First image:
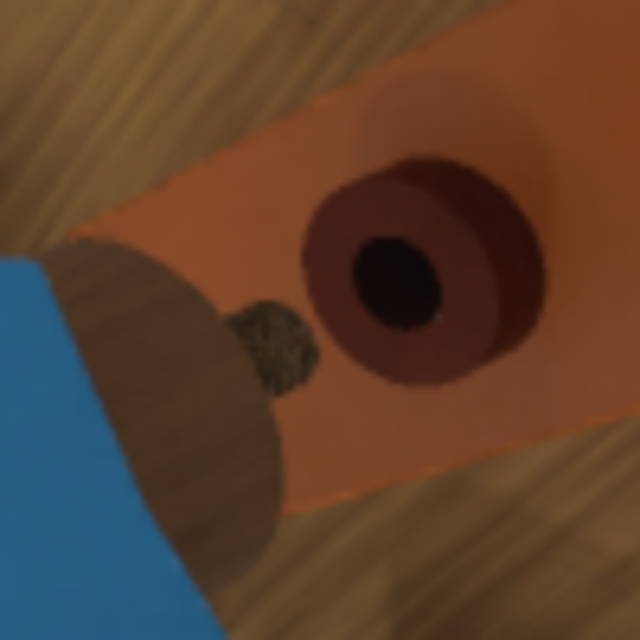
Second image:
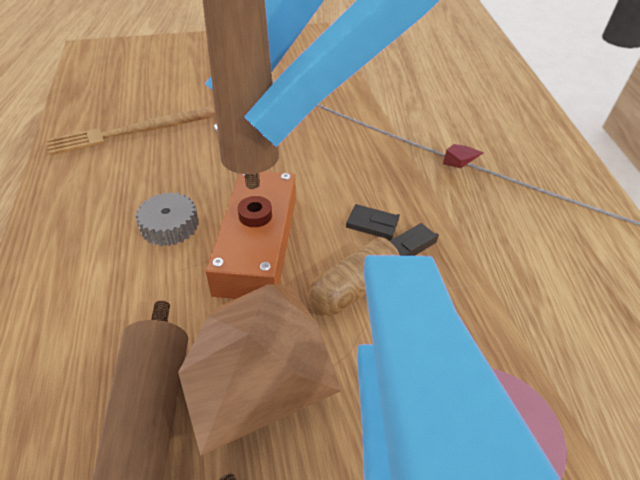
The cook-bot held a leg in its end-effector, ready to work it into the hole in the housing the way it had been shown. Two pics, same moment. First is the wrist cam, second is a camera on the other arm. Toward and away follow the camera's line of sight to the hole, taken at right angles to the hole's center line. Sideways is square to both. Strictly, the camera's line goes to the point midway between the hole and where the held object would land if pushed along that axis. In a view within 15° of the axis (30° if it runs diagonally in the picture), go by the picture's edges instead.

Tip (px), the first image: (280, 342)
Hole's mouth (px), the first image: (395, 283)
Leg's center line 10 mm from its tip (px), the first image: (201, 381)
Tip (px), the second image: (252, 185)
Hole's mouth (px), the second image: (254, 206)
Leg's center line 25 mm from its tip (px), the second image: (248, 146)
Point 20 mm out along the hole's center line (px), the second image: (251, 179)
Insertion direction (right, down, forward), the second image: [-0.03, 0.69, 0.72]
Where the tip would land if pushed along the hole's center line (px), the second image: (255, 206)
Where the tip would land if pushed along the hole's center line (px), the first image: (398, 286)

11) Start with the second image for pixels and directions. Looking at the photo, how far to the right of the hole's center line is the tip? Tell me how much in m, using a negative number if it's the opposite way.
+0.0003

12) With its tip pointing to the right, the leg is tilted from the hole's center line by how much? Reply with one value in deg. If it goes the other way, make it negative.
0.0
